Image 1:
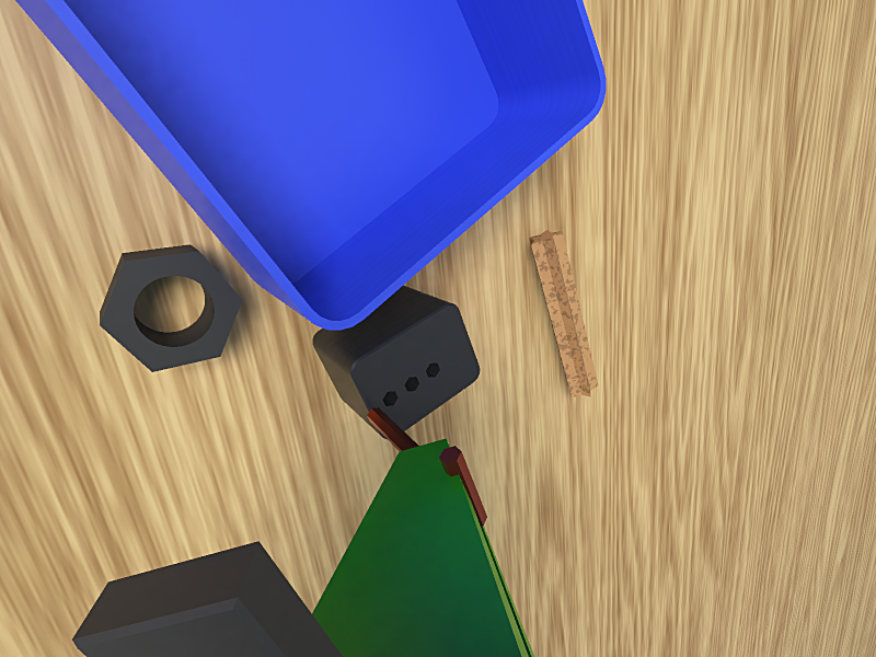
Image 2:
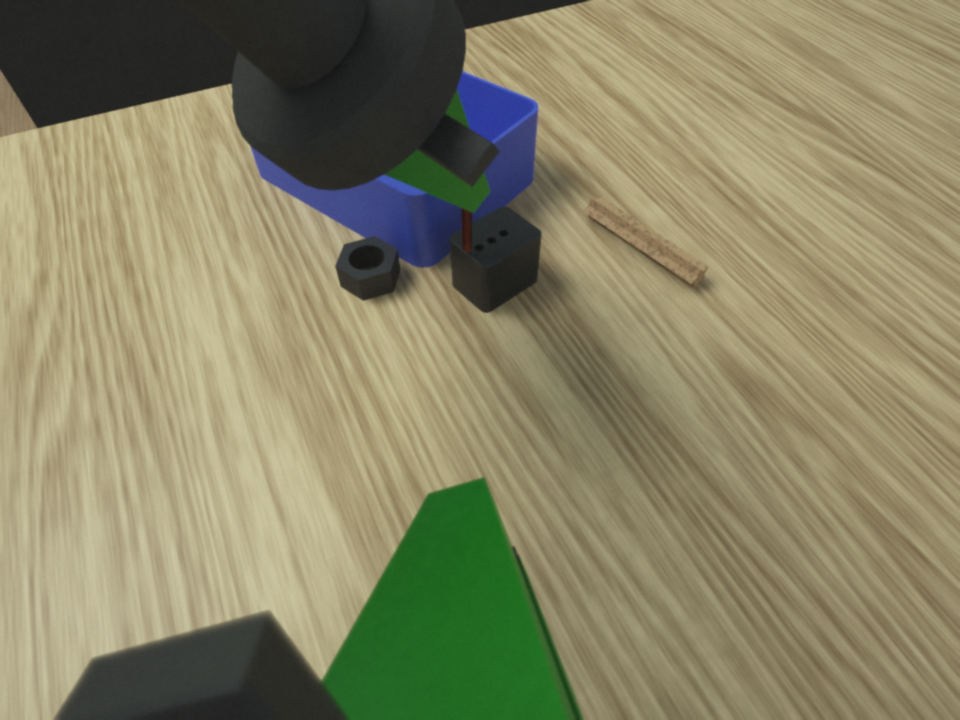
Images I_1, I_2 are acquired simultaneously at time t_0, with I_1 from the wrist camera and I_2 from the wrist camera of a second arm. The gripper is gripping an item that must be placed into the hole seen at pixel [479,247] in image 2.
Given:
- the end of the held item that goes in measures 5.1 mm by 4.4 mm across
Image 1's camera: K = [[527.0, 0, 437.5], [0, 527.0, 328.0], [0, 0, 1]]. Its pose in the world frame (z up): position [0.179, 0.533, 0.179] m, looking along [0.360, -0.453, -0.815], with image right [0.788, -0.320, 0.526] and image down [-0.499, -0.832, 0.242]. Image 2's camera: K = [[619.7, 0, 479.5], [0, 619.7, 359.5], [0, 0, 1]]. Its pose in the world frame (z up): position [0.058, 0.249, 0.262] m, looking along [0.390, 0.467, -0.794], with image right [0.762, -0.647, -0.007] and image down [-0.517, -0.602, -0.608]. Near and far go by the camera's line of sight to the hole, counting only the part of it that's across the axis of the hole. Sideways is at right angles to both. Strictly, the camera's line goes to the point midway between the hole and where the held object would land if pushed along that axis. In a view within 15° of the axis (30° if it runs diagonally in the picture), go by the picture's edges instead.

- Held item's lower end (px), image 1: [373, 413]
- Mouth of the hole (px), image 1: [390, 398]
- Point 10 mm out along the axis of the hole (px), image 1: [405, 410]
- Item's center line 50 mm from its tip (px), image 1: [462, 501]
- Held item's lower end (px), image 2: [467, 249]
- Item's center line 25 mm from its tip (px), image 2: [466, 212]
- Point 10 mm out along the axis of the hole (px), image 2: [479, 233]
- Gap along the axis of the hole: 3.0 mm
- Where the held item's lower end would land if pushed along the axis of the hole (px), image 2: [467, 253]
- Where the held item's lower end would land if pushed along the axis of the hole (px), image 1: [369, 410]
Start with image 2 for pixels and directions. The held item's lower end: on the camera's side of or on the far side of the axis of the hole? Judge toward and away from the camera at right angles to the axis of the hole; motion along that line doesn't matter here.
Camera's side
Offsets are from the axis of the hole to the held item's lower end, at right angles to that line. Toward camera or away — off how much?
4.4 mm toward the camera.
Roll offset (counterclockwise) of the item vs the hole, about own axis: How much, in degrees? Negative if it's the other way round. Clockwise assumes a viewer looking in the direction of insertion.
0
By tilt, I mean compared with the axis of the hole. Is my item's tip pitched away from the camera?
Yes.
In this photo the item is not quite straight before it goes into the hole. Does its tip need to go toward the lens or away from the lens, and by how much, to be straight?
Toward the lens, 3°
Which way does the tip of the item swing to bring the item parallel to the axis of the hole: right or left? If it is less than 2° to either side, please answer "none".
none
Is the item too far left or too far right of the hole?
left
